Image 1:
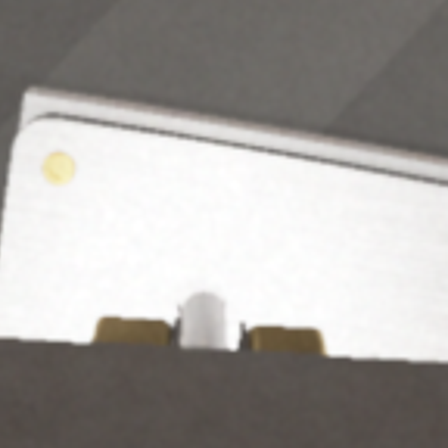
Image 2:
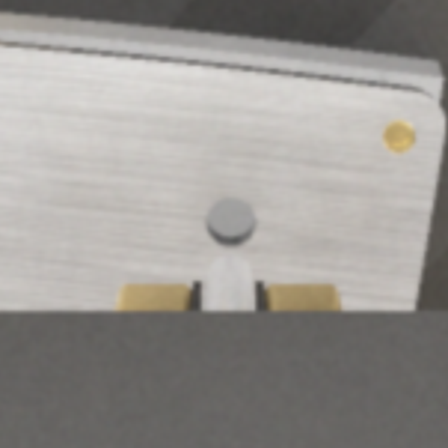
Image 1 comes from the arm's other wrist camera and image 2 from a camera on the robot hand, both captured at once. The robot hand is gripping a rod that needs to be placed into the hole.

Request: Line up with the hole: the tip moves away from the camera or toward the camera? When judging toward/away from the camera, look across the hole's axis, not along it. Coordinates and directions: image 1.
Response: away
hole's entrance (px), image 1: [201, 302]
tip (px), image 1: [203, 312]
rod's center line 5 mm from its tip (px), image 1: [204, 328]
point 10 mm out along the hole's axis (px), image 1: [201, 333]
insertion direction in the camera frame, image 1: [0.00, -0.35, 0.94]
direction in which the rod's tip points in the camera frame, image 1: [-0.01, -0.34, 0.94]
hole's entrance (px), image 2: [230, 222]
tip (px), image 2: [229, 276]
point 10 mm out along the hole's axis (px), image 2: [231, 249]
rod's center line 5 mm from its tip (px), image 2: [229, 292]
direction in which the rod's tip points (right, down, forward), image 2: [0.01, -0.35, 0.94]
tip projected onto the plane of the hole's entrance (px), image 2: [229, 245]
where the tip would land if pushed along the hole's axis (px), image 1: [204, 279]
